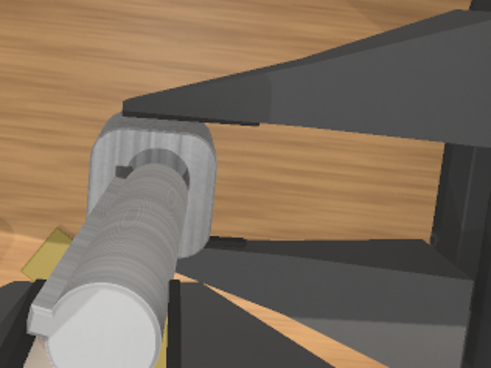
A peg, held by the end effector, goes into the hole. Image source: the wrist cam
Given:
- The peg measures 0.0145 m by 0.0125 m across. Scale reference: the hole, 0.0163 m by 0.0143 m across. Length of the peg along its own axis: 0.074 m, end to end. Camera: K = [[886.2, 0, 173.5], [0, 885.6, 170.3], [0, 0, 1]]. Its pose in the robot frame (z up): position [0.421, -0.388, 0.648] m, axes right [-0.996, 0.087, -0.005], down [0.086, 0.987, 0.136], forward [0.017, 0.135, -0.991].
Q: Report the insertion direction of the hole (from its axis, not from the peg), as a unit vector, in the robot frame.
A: [-0.01, -0.06, -1.00]
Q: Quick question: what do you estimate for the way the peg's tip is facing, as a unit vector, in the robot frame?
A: [-0.05, -0.04, -1.00]
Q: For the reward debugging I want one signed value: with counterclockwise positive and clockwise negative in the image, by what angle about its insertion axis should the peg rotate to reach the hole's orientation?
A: 10°
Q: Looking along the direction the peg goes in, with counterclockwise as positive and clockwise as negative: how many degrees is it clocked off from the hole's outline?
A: -10°
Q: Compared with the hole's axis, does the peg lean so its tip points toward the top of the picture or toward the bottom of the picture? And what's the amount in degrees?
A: down, 1 degree
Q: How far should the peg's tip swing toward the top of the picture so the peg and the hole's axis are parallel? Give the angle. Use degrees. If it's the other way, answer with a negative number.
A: 1
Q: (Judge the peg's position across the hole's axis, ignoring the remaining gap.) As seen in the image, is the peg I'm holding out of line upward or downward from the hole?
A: upward
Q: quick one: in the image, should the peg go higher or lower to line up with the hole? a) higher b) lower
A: b
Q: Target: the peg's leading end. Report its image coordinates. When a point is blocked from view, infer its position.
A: [155, 195]
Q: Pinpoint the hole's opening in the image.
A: [157, 180]
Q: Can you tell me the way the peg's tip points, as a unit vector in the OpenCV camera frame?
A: [0.05, -0.18, 0.98]
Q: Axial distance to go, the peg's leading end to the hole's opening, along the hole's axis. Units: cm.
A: Hard to tell when looking along the axis: about 2.30 to 4.40 cm. A look from the side would help.
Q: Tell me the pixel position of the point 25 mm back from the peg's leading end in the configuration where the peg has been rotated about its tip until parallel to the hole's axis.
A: [150, 230]
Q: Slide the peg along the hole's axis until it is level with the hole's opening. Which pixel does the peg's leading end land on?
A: [158, 166]
